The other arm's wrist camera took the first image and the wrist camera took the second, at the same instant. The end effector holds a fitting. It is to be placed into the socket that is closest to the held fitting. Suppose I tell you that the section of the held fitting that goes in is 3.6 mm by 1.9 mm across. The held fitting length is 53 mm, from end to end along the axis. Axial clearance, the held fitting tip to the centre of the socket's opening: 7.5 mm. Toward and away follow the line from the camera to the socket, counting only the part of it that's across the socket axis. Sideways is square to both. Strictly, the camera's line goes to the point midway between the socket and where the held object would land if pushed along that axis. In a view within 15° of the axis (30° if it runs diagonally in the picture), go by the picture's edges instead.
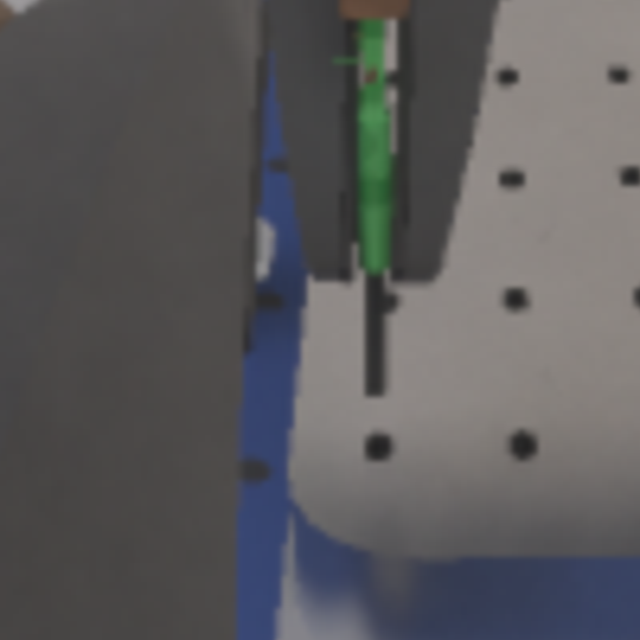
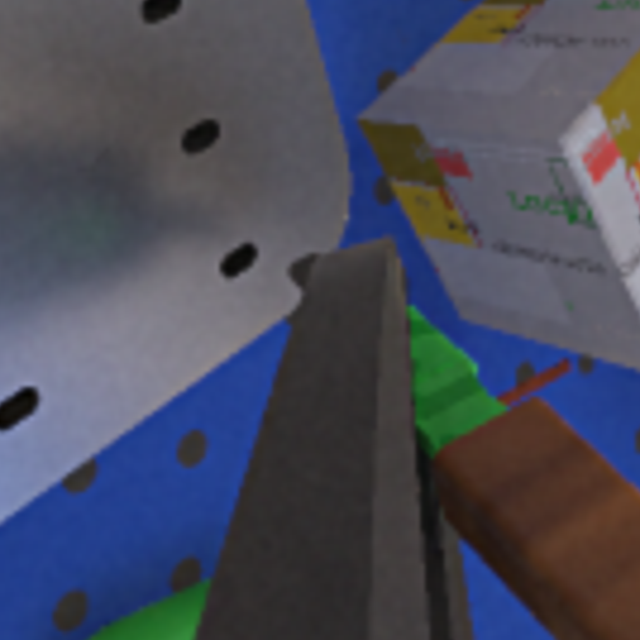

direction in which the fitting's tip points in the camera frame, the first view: [0.01, 1.00, 0.02]
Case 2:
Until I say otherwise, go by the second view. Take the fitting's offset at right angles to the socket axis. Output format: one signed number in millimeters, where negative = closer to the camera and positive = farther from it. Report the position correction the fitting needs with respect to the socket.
-1
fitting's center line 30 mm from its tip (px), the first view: [374, 58]
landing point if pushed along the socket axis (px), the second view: [256, 247]
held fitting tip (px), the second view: [305, 266]
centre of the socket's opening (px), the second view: [239, 260]
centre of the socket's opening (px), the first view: [378, 446]
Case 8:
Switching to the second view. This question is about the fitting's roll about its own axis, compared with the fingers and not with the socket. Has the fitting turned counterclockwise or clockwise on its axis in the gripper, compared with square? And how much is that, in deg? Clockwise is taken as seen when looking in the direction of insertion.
Hard to tell from this view: somewhere between 16° clockwise and 22° counterclockwise. A closer look or another angle would help.
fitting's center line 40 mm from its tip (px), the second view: [544, 509]
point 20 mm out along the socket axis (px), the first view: [368, 256]
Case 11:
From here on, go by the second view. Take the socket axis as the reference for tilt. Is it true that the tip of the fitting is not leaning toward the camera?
Yes
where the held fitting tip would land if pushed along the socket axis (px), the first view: [379, 461]
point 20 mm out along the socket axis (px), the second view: [379, 319]
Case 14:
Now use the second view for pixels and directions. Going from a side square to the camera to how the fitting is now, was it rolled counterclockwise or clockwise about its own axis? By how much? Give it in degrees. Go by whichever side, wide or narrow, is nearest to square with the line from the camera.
Unclear from this view: somewhere between 31° clockwise and 7° counterclockwise. I'd look again from closer, or from another side.
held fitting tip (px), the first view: [376, 391]
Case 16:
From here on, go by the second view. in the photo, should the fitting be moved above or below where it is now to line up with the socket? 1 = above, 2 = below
2
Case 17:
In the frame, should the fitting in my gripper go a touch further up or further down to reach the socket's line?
down
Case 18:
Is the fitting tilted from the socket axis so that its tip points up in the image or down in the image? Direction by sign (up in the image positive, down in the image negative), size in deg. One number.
12
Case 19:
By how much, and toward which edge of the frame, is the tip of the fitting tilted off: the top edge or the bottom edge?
12° toward the top edge
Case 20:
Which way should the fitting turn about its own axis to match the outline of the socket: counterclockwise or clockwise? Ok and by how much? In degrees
Hard to tell from this view: somewhere between 10° clockwise and 28° counterclockwise. A closer look or another angle would help.
